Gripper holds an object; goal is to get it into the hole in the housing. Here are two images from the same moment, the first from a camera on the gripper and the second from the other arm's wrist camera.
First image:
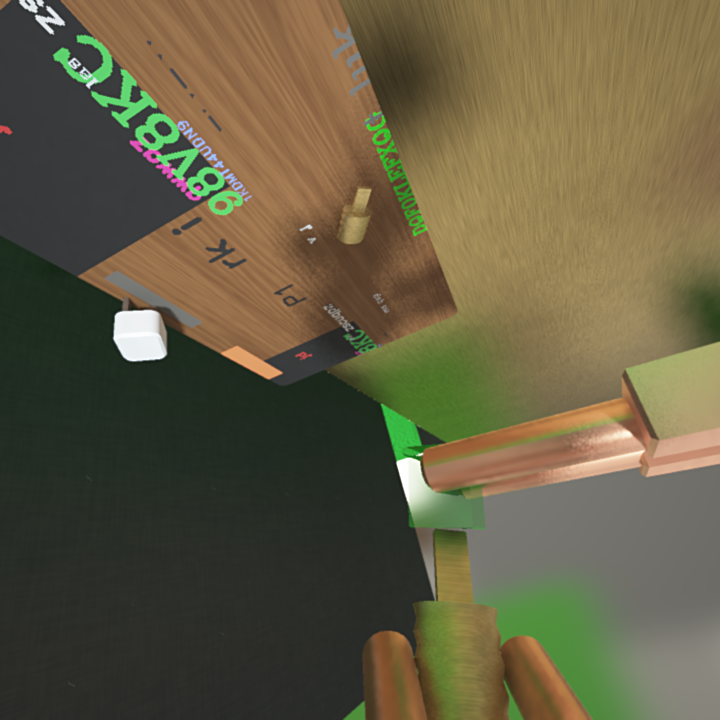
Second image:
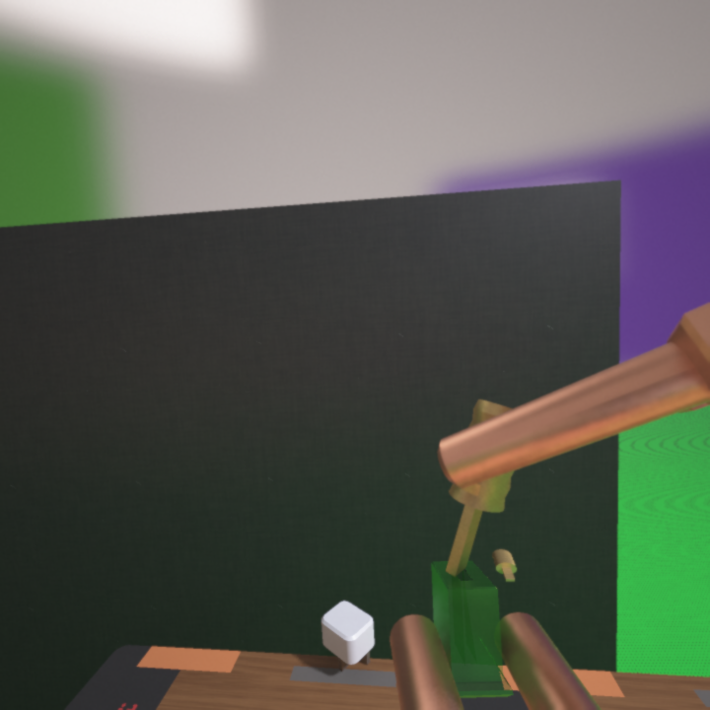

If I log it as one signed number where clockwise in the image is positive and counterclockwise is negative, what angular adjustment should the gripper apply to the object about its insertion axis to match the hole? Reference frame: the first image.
-34°
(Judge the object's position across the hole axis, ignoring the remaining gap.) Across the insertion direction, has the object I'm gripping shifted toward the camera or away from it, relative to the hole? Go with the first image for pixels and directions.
It has shifted away from the camera.
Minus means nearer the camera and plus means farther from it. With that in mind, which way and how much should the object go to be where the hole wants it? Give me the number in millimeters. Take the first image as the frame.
-1.4 mm
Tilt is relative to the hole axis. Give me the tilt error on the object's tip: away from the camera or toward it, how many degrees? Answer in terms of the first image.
Away from the camera, 19°
